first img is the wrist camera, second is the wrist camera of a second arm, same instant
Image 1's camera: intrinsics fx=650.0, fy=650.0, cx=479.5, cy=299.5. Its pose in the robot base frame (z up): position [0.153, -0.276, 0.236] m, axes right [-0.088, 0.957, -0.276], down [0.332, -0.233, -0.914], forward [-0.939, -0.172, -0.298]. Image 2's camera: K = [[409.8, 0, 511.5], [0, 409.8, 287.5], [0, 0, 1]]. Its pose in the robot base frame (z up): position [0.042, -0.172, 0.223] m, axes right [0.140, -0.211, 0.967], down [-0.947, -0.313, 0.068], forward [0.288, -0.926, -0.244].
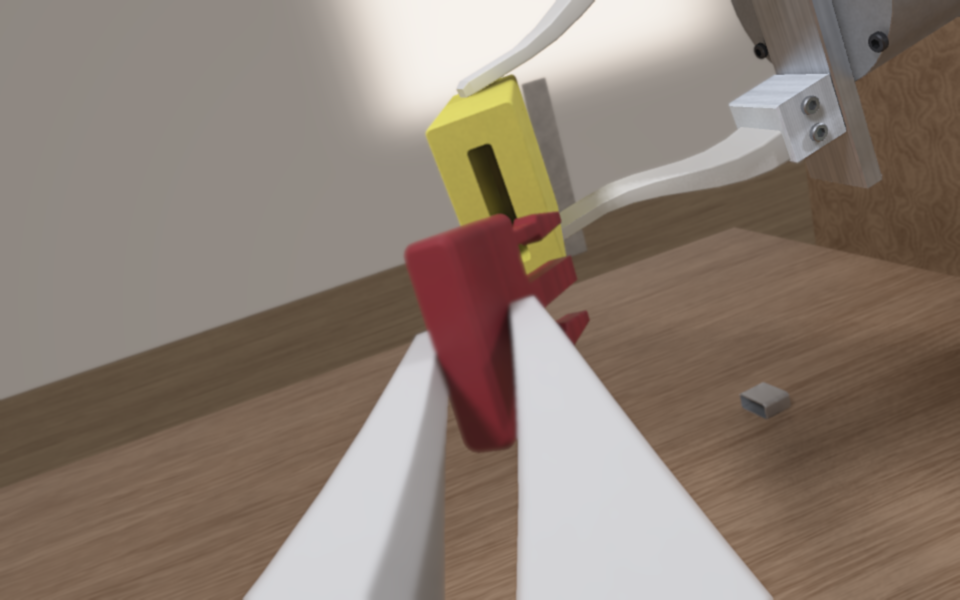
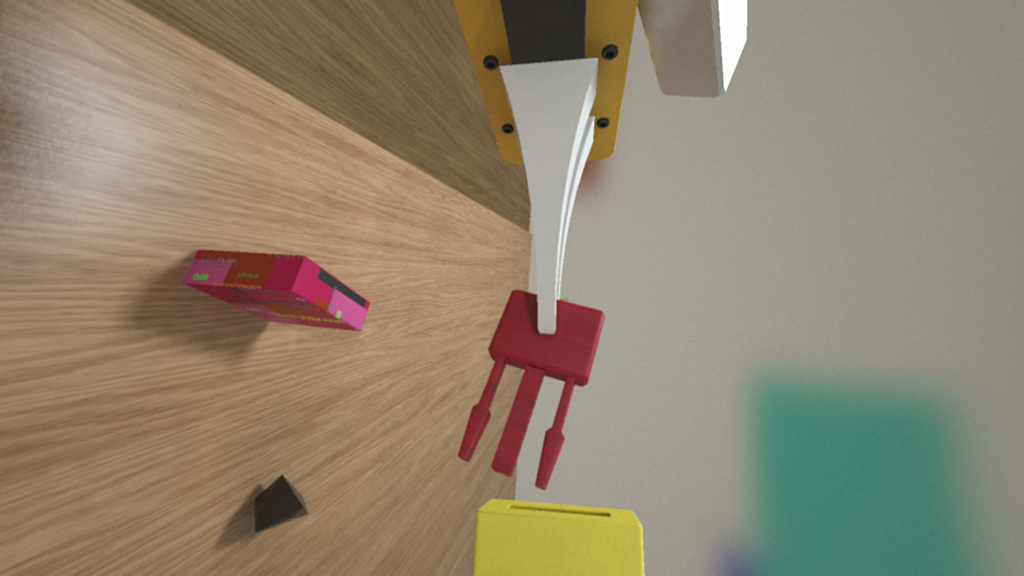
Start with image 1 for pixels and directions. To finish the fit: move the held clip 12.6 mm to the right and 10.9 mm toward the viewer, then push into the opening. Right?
Not yet. That move goes the wrong way. Swing the held clip's tail end 19 degrees to the right and 10 degrees away from the viewer, pivoting on its leading end. Shift the held clip 12.6 mm to the left and 10.9 mm toward the viewer. Then push it straight in.

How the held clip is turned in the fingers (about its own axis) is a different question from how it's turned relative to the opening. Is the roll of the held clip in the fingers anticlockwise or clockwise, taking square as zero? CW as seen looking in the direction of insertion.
Clockwise
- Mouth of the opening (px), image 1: [499, 206]
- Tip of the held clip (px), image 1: [563, 269]
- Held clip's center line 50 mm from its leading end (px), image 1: [460, 346]
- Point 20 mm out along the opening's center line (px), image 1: [496, 238]
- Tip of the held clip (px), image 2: [500, 473]
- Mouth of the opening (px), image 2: [558, 510]
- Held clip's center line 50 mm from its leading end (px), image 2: [556, 307]
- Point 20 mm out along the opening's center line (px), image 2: [559, 428]
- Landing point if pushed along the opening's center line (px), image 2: [498, 512]
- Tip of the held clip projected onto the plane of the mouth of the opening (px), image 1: [561, 254]

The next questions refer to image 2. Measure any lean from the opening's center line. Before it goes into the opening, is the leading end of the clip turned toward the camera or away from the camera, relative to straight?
toward

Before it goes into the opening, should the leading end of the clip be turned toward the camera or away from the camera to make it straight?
away
